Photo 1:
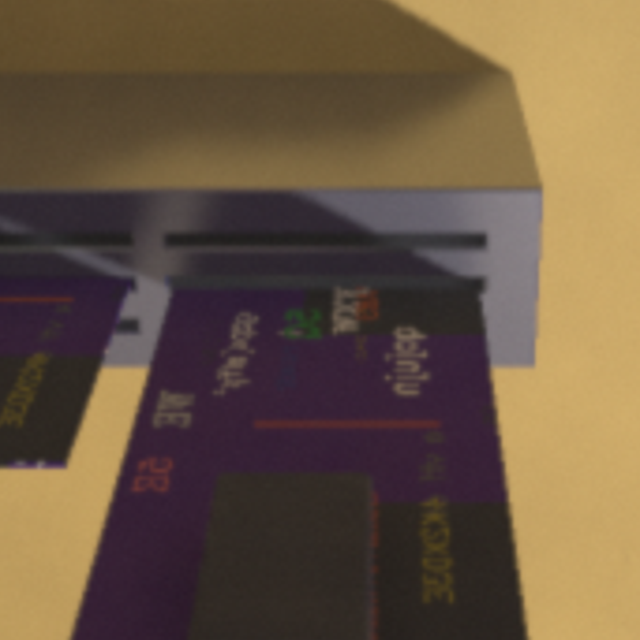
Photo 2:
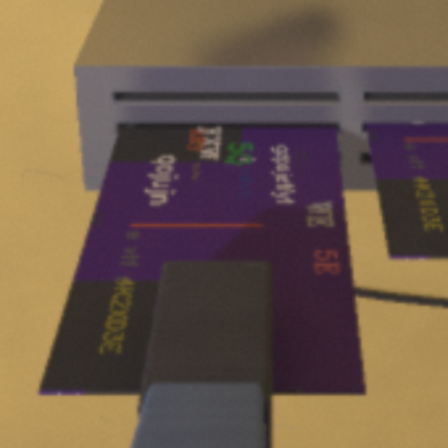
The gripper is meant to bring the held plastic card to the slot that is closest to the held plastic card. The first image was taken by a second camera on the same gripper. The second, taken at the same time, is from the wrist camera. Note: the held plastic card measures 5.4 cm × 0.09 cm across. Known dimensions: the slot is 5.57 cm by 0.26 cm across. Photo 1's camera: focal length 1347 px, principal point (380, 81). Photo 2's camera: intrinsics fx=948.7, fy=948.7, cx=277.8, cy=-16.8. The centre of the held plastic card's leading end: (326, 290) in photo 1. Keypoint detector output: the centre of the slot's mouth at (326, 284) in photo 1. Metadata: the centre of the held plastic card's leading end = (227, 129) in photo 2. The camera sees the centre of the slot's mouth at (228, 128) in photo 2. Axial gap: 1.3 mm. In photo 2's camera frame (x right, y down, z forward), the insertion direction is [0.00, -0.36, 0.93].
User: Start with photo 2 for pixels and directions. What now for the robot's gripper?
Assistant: It's lined up and straight, so slide it straight in.
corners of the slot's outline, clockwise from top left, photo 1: (168, 278), (484, 278), (484, 290), (168, 290)
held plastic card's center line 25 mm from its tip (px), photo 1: (320, 369)
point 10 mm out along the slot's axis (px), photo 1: (324, 313)
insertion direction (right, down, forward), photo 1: [0.00, -0.36, 0.93]
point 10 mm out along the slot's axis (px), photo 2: (226, 149)
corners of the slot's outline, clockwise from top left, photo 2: (116, 124), (339, 124), (339, 133), (117, 133)
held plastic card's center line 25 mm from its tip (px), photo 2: (222, 185)
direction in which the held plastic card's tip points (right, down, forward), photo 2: [0.00, -0.36, 0.93]
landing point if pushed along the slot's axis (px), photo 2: (228, 126)
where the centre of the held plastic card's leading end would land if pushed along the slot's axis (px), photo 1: (326, 287)
